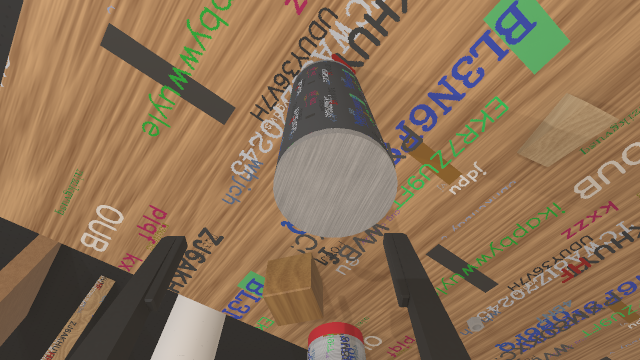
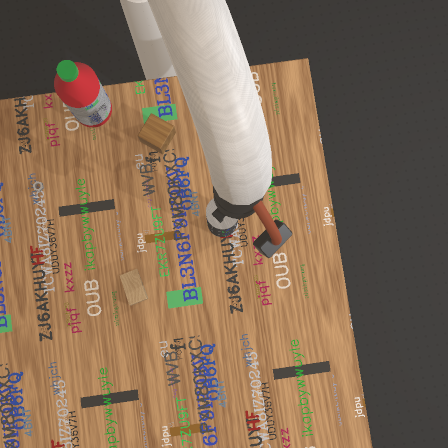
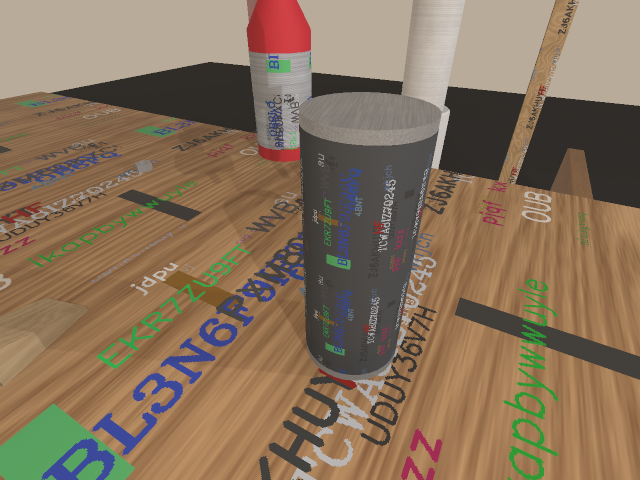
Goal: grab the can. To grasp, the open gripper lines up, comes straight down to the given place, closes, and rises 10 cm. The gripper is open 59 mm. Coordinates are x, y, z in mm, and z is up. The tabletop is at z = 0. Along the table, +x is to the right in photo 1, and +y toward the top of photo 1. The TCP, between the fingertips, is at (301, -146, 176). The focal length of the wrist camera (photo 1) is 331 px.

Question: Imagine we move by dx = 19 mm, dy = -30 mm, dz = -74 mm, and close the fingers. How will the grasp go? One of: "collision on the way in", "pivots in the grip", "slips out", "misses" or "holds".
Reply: slips out

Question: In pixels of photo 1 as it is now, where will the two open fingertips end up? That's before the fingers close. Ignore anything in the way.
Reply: (279, 189) and (388, 188)

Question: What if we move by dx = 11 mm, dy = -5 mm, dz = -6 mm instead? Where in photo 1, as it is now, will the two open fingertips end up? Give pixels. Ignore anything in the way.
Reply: (230, 238) and (411, 236)

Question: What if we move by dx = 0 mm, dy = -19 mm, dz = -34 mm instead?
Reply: (223, 220) and (364, 218)

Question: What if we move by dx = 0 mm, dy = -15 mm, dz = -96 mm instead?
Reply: (247, 146) and (351, 145)

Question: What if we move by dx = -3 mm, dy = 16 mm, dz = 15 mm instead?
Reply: (141, 231) and (389, 228)

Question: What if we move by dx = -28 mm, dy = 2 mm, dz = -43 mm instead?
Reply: (152, 165) and (296, 163)

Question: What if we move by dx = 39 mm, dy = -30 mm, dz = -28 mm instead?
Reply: (316, 248) and (455, 246)

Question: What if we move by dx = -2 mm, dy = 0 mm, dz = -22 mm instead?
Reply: (202, 199) and (367, 196)
